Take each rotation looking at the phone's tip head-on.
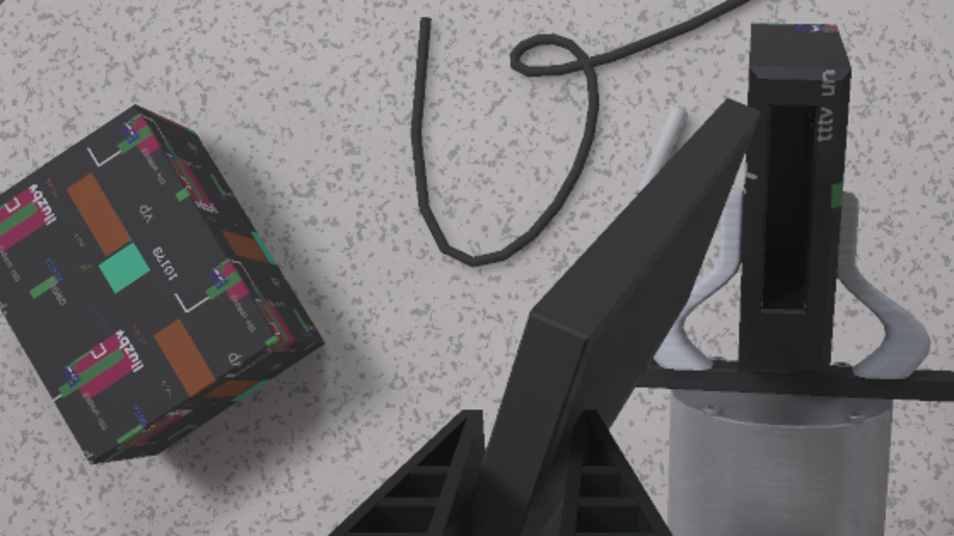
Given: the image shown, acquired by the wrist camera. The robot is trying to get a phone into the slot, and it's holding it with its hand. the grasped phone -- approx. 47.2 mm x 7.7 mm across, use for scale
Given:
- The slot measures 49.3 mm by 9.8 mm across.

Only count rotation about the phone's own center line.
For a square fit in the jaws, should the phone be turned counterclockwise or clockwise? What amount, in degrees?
Clockwise, 19°

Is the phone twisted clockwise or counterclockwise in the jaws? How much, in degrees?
Counterclockwise, 19°

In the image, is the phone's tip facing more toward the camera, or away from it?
Away
